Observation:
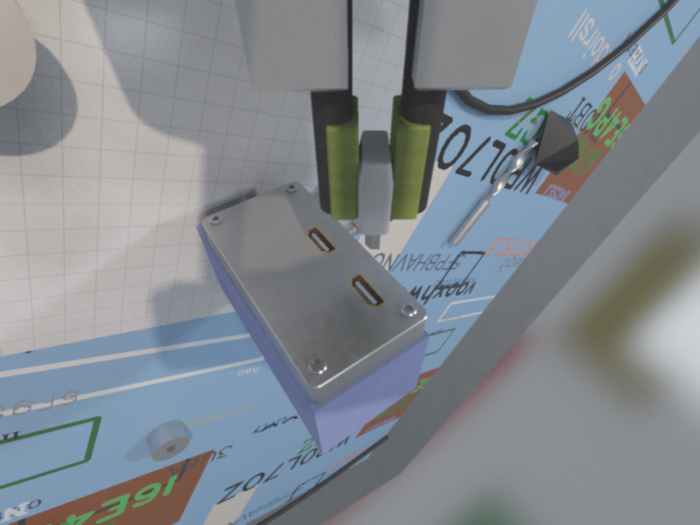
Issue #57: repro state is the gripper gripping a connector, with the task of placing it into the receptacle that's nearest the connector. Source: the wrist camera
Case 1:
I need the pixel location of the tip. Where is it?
[371, 233]
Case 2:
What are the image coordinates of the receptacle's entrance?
[365, 291]
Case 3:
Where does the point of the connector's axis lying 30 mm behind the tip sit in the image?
[375, 155]
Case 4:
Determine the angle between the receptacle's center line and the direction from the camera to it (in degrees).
37°
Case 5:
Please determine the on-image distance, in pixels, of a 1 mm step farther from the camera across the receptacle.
2.3
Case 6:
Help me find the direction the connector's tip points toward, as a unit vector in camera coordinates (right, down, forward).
[0.01, 0.64, 0.77]
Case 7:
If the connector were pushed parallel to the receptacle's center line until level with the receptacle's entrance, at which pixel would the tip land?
[369, 272]
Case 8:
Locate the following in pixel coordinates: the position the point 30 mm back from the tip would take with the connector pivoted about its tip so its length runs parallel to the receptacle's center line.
[375, 153]
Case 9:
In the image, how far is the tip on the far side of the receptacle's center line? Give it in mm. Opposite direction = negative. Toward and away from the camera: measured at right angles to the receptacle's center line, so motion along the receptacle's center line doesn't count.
9
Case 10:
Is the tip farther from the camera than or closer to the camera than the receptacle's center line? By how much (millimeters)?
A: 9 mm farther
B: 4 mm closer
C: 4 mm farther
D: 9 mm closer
A
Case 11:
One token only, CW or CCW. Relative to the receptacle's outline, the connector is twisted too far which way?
CW
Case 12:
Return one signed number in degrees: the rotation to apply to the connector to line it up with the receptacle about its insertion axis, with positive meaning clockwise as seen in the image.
-35
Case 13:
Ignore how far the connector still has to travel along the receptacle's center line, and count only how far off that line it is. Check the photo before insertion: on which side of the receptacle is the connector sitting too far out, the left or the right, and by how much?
The right, 1 mm
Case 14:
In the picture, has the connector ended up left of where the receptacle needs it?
No
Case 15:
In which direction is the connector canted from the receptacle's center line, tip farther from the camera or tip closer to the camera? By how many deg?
farther, 2°
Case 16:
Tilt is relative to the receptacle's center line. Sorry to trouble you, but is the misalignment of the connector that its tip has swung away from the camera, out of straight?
Yes
